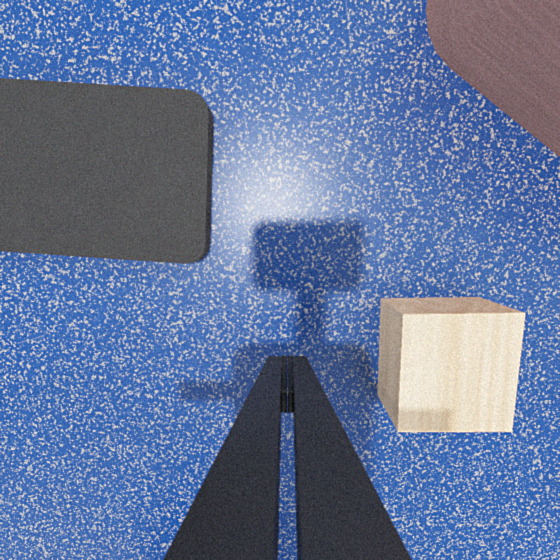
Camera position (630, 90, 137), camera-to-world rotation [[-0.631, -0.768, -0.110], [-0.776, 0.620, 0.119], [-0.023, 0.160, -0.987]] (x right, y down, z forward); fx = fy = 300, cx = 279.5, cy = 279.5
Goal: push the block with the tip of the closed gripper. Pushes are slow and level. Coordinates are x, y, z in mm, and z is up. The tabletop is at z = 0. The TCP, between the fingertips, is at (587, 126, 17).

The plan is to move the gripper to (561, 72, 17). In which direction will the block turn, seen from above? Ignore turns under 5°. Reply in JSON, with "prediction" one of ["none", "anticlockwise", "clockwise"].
{"prediction": "clockwise"}

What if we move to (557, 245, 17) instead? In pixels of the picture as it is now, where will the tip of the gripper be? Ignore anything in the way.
(133, 555)
